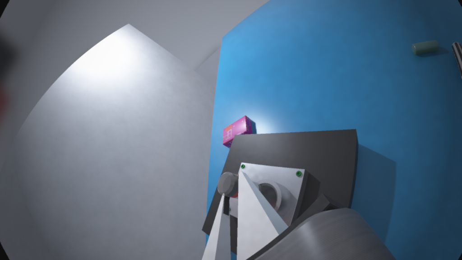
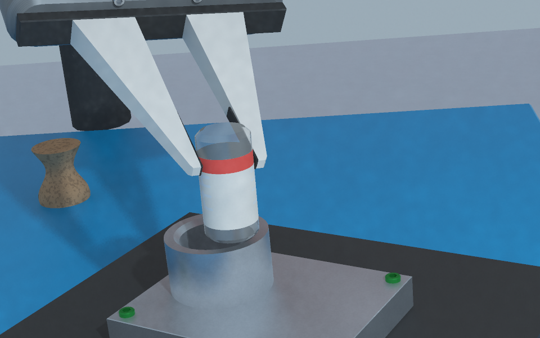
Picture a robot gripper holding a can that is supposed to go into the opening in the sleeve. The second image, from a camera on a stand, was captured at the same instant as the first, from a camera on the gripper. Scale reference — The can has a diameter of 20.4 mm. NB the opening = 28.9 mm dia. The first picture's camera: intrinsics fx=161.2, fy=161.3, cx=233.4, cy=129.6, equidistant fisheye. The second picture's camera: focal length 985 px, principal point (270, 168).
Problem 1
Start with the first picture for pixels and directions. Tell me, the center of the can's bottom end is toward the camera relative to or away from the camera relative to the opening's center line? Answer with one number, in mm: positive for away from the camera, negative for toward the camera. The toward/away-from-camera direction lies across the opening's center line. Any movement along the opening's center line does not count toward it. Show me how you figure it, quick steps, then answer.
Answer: The first picture: leading end at (254, 192), opening at (262, 199)
The second picture: leading end at (232, 234), opening at (216, 231)
Let g be the gap along the axis, d the offset away from the first picture's camera, and s the offset downward in the first picture
s ≈ -4.5 mm
In the first picture it looks 10.1 mm out along the axis: 0.57 g + 0.82 d + 0.02 s = 10.1
In the second picture it looks -1.8 mm out along the axis: 0.92 g - 0.24 d + 0.32 s = -1.8
Solving: g = 2.4 mm, d = 10.7 mm
=> 10.7
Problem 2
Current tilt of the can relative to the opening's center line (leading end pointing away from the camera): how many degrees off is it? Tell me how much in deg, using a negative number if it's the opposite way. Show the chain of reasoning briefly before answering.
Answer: Leading end at (254, 192)
30 mm back along its center line: (233, 185)
If it were straight, that would be at (233, 185)
The difference has a component of 0.1 px away from the camera
At about 0.81 px/mm, that's 0.1 / 0.81 = 0.1 mm
Its rear end leans asin(0.1 / 30) = 0° that way
=> 0
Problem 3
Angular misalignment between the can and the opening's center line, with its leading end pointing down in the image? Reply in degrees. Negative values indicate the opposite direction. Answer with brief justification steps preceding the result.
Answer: Leading end at (254, 192)
30 mm back along its center line: (233, 185)
If it were straight, that would be at (233, 185)
The difference has a component of 0.6 px down in the image
At about 1.14 px/mm, that's 0.6 / 1.14 = 0.5 mm
Its rear end leans asin(0.5 / 30) = 1° that way, so its leading end points up in the image
=> -1
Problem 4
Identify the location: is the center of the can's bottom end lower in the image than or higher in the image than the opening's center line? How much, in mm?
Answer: 4.5 mm higher
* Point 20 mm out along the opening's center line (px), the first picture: (249, 195)
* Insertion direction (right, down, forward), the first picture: [0.68, 0.46, 0.58]
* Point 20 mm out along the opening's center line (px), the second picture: (210, 182)
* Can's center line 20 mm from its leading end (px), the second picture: (227, 184)
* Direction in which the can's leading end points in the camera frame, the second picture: [0.08, 0.94, 0.33]
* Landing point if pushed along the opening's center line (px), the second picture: (233, 240)
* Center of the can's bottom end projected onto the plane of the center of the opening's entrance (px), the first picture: (255, 192)
